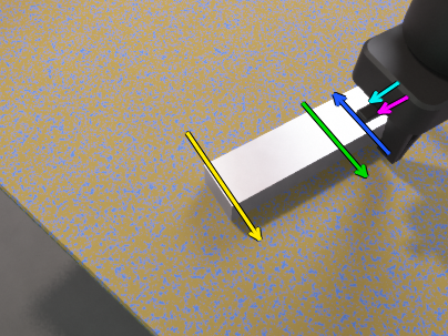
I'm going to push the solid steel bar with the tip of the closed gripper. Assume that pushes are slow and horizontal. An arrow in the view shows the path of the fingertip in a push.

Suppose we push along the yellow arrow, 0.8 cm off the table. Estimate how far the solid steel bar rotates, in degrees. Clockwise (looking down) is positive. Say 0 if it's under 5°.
-35
